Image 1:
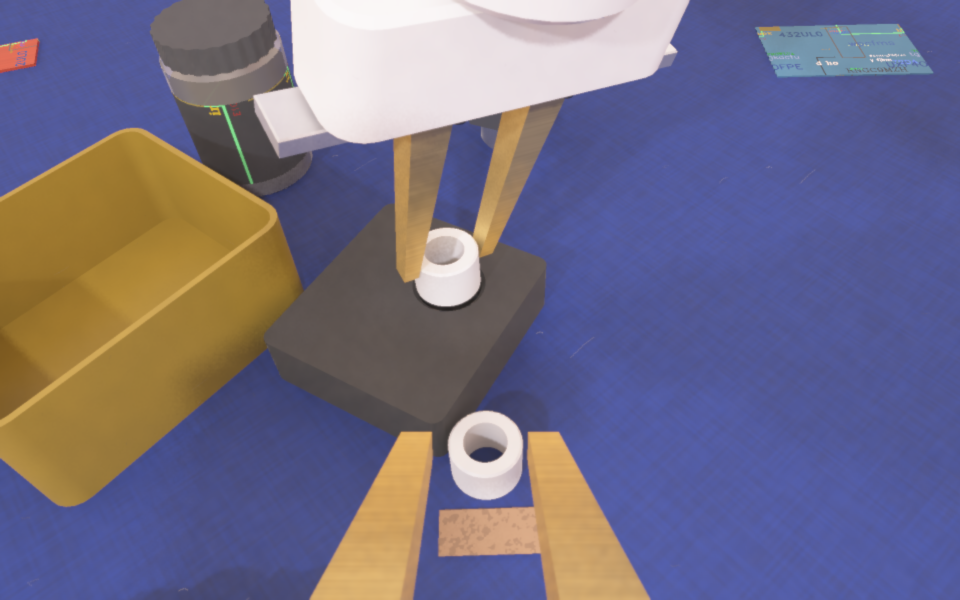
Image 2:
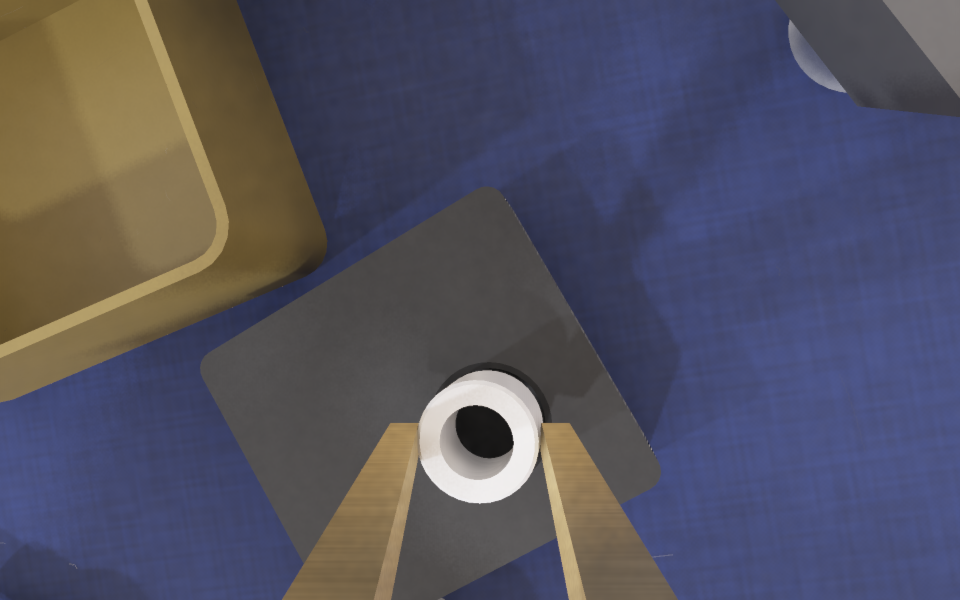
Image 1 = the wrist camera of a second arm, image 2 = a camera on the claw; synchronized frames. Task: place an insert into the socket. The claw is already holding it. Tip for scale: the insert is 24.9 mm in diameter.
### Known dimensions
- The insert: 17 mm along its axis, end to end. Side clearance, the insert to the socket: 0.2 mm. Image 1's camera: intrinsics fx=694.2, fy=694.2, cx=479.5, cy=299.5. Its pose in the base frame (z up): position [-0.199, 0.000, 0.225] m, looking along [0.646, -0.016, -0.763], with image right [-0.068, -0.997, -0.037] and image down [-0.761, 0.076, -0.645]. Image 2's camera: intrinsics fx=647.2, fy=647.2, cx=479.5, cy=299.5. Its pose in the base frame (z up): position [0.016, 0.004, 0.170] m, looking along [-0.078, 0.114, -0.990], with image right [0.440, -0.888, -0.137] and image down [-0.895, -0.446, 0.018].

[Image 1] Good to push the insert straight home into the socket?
Yes. It's lined up and straight, so slide it straight in.
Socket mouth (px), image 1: (448, 283)
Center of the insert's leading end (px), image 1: (448, 281)
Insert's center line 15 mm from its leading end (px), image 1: (444, 254)
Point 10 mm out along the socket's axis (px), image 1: (447, 265)
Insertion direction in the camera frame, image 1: [0.04, 0.64, 0.76]
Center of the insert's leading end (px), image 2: (488, 425)
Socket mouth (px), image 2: (489, 424)
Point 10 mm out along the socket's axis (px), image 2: (483, 433)
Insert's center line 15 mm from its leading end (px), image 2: (478, 440)
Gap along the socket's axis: 1 mm
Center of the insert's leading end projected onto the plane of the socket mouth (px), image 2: (488, 424)
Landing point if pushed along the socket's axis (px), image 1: (448, 283)
